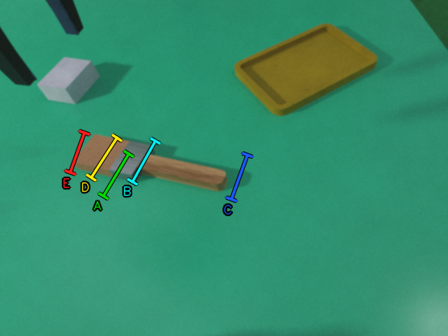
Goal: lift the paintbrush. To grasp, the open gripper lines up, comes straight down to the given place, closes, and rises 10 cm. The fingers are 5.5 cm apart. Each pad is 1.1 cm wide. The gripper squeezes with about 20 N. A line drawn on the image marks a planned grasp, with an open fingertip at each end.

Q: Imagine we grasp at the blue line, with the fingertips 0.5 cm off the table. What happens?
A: The fingers miss it, and close on air.
